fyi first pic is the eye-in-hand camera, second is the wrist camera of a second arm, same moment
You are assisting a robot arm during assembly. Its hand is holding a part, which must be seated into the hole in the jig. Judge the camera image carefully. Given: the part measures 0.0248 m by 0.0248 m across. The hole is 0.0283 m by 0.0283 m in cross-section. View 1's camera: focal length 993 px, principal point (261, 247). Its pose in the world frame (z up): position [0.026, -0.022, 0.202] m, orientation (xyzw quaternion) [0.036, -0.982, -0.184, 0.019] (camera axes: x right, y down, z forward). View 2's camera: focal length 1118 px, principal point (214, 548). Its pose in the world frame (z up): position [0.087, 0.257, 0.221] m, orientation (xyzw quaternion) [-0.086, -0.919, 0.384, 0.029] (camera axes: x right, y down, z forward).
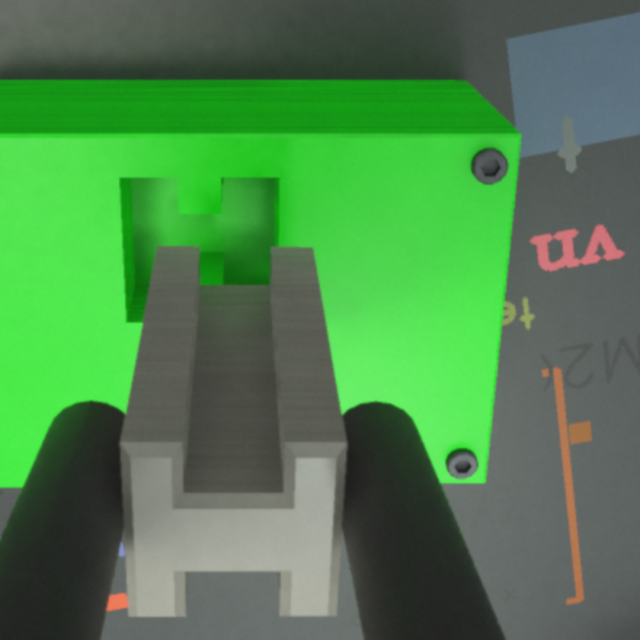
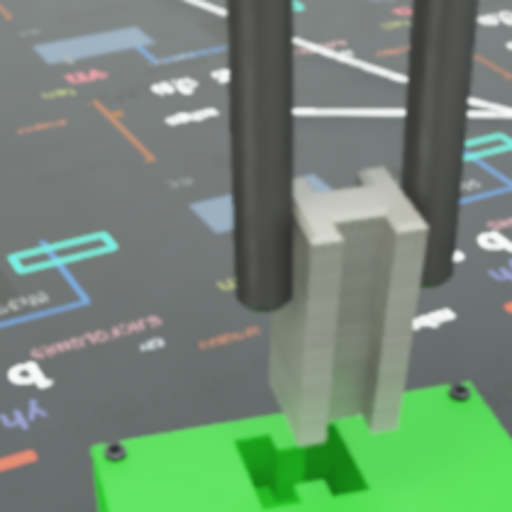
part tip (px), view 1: (234, 312)
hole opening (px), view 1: (200, 252)
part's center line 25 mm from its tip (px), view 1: (234, 393)
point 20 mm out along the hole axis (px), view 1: (196, 297)
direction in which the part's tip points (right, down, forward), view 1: [-0.02, -0.40, 0.92]
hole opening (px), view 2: (300, 464)
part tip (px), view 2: (331, 408)
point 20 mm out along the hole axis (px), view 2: (303, 402)
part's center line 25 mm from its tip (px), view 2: (339, 323)
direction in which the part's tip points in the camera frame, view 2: [0.00, 0.68, 0.73]
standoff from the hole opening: 19.0 mm
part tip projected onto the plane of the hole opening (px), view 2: (327, 468)
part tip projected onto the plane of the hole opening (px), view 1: (235, 268)
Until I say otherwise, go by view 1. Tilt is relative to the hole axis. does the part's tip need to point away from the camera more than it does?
yes
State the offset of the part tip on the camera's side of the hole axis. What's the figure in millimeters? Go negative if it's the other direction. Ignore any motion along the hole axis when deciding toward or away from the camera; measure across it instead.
-2.9
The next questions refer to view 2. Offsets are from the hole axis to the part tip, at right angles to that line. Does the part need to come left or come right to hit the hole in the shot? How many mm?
Left, 6.9 mm
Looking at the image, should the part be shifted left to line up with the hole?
Yes
